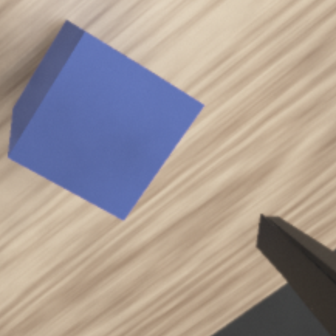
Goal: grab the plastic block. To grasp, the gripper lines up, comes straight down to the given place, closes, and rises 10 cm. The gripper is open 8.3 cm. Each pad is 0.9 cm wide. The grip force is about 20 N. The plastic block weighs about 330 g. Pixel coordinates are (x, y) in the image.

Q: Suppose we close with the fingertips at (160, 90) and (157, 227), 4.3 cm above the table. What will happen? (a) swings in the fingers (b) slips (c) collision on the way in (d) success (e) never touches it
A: c
